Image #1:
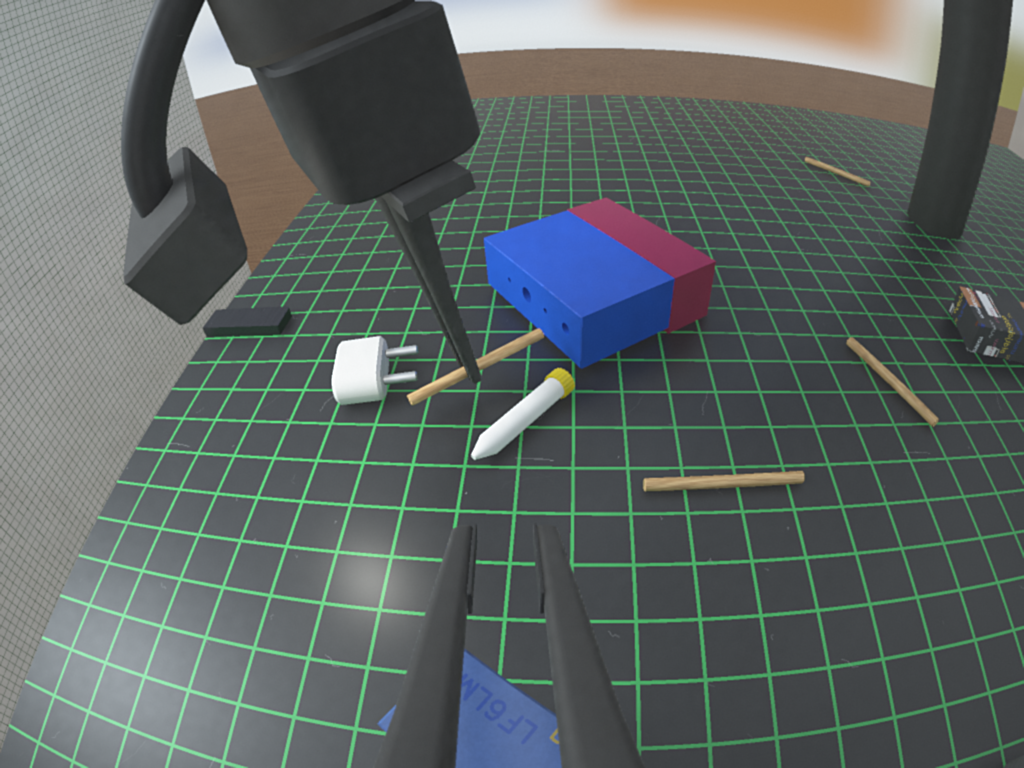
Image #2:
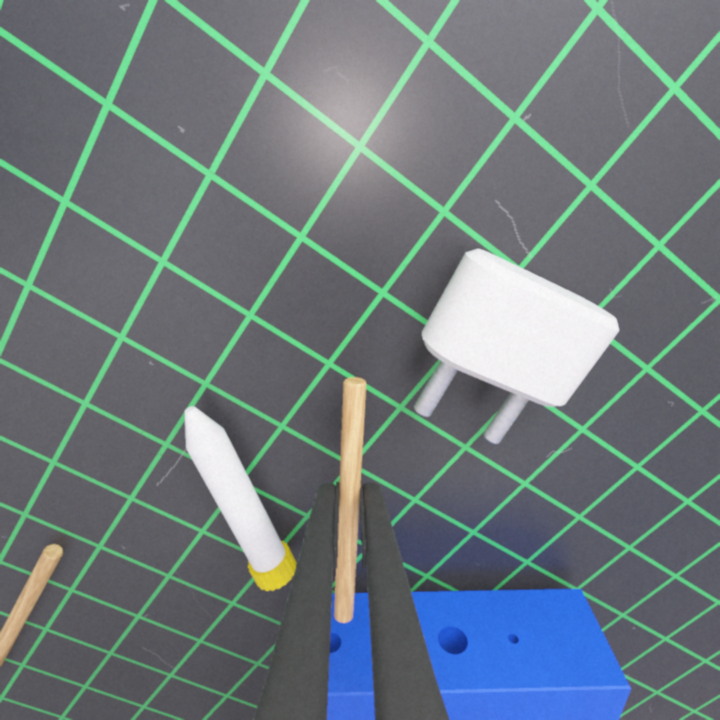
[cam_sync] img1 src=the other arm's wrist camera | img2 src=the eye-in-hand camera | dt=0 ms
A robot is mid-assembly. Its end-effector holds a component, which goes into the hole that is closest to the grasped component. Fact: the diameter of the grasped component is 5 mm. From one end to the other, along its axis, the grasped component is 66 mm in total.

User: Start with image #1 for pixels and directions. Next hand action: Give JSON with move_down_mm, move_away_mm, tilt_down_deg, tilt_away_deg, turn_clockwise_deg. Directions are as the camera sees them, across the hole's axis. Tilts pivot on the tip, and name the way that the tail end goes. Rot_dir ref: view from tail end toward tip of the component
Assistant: {"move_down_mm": 2.5, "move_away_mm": -2.6, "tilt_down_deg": -4, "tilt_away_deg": -7, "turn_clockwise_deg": 0}

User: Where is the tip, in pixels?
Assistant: (541, 332)

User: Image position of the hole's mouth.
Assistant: (565, 328)

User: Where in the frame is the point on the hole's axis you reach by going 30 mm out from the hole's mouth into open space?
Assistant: (508, 353)

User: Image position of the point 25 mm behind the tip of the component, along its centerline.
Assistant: (493, 357)

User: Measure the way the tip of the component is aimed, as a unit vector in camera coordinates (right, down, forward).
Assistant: [0.86, -0.46, 0.21]

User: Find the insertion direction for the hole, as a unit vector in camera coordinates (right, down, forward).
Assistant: [0.85, -0.39, 0.34]

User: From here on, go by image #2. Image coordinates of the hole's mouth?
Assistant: (330, 642)

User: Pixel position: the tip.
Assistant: (343, 616)

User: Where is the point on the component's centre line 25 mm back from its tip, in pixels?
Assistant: (347, 536)

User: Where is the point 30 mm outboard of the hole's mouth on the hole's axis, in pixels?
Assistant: (328, 563)

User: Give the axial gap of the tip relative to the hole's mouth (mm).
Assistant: 10.6 mm

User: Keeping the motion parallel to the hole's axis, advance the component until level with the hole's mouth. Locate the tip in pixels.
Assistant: (344, 642)

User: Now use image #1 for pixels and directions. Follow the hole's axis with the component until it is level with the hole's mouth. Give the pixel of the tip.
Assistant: (561, 324)

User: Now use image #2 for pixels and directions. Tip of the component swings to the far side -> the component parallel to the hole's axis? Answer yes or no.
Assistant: yes

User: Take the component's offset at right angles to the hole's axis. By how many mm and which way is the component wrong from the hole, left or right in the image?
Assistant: 3.6 mm right
